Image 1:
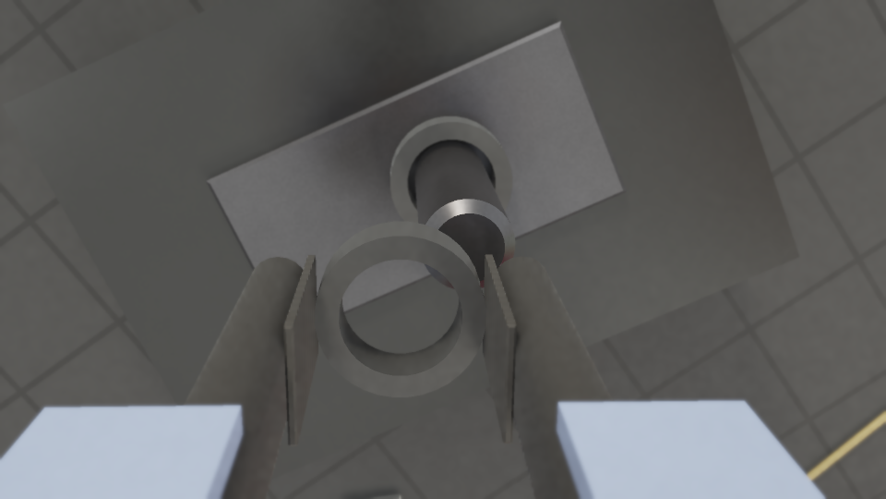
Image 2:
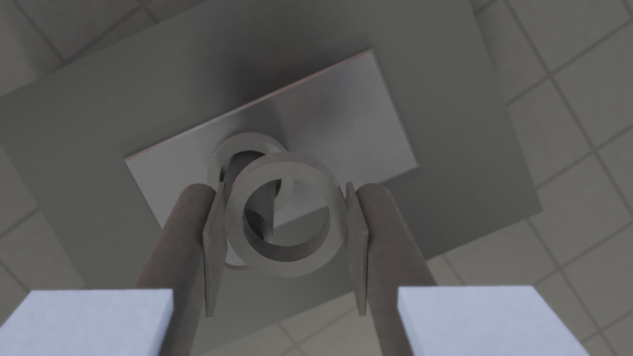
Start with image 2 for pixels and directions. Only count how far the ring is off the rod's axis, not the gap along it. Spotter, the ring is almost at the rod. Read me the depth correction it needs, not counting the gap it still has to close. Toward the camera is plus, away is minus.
-10.1 mm

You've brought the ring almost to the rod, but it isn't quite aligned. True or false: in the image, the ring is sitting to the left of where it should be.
False
